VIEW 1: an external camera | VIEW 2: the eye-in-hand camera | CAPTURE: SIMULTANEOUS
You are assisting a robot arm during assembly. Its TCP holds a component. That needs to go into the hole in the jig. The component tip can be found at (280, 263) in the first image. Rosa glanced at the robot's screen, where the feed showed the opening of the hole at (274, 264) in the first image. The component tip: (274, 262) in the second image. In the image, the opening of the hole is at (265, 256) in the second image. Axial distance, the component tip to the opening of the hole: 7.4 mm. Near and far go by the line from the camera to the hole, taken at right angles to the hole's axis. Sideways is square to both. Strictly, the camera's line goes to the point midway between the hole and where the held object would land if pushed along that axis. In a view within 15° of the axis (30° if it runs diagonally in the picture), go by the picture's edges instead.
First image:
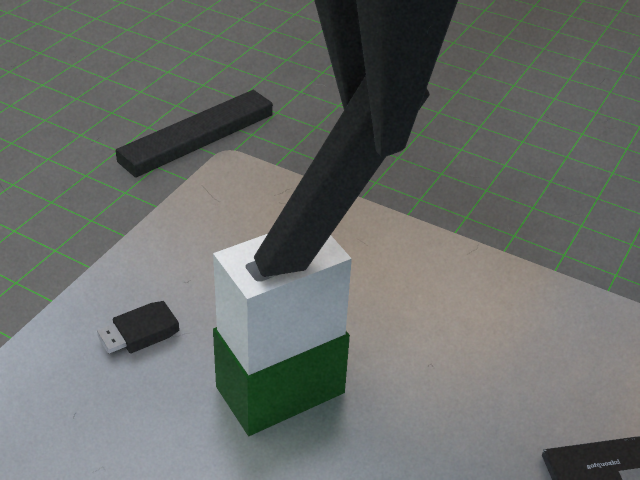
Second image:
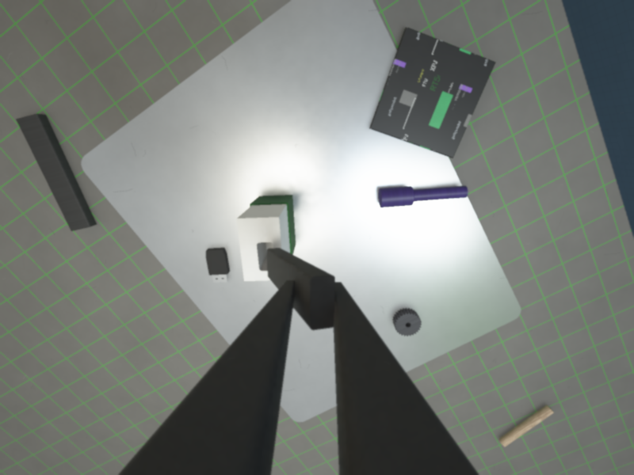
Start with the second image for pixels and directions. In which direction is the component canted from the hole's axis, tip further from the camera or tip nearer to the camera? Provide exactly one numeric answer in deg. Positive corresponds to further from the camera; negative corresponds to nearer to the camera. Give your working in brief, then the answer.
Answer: Tip at (274, 262)
50 mm back along its center line: (291, 276)
If it were straight, that would be at (259, 299)
The difference has a component of 29.2 px nearer to the camera
At about 1.72 px/mm, that's 29.2 / 1.72 = 17.0 mm
Its rear end leans asin(17.0 / 50) = 20° that way, so its tip points further from the camera
Final answer: 20
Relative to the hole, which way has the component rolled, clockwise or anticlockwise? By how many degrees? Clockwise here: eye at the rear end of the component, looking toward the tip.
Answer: Clockwise, 4 degrees
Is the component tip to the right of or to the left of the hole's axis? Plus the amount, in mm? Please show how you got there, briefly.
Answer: Tip at (274, 262), hole at (265, 256)
Gap along the axis ≈ 7.4 mm
Pushed straight in, it lands at (276, 258)
Its miss has a component of 9.9 px to the right
Scale that way ≈ 1.43 px/mm
Offset = 9.9 / 1.43 = 6.9 mm
Final answer: Right, 6.9 mm
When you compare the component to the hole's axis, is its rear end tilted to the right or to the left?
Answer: Right
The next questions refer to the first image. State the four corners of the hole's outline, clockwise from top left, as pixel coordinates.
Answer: (243, 265), (291, 247), (306, 264), (257, 283)
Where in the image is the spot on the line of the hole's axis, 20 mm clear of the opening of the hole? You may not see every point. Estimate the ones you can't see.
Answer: (275, 226)
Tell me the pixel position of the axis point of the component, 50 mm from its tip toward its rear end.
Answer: (332, 184)
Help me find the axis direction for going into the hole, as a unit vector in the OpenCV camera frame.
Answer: [-0.04, 0.74, 0.67]
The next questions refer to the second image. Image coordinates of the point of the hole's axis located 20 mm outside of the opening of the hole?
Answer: (260, 268)
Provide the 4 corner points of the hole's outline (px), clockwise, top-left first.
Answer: (256, 242), (272, 242), (275, 270), (259, 271)
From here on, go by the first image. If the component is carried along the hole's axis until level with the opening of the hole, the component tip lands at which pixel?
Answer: (279, 277)
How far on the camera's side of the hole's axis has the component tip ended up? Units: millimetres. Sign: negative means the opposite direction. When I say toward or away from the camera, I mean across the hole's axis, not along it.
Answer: 6.9
